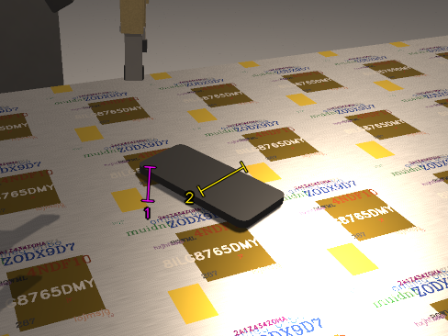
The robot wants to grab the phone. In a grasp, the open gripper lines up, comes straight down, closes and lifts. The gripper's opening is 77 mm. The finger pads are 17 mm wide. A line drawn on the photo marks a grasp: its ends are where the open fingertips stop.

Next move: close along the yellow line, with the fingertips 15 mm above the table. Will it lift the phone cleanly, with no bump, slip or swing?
No
